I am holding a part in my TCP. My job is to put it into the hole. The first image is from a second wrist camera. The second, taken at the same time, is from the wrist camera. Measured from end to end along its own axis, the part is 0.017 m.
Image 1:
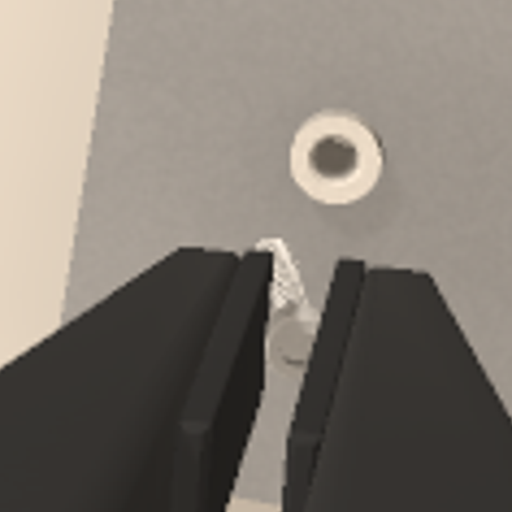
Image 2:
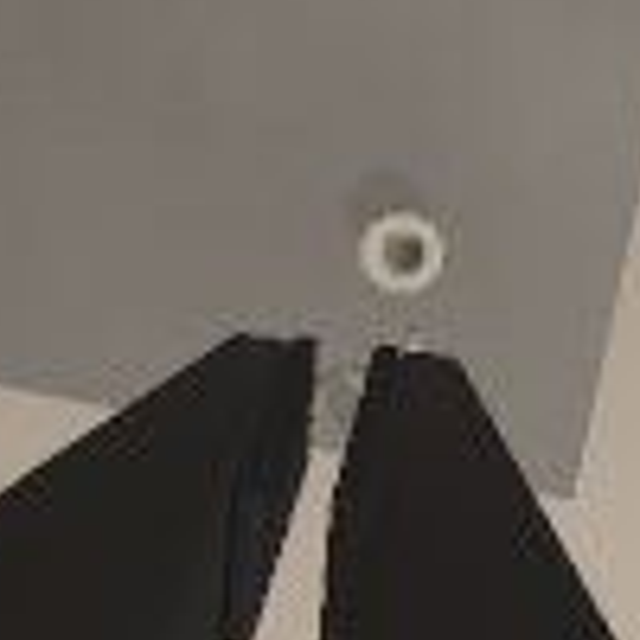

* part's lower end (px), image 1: (272, 256)
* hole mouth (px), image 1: (335, 160)
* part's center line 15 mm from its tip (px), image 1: (296, 337)
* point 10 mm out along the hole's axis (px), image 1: (323, 199)
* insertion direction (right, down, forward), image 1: [0.04, -0.24, 0.97]
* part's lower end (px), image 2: (405, 340)
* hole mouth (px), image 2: (401, 253)
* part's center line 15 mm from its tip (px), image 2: (345, 397)
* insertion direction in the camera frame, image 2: [0.03, -0.22, 0.97]
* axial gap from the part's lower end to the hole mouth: 23.9 mm
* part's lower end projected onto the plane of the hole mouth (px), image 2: (426, 256)
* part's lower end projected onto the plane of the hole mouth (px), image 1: (307, 157)

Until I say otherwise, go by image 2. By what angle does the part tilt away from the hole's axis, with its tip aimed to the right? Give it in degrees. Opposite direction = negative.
13

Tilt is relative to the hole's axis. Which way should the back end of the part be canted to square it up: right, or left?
It should be canted right.

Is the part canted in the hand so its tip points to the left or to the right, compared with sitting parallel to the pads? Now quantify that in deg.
right, 13°
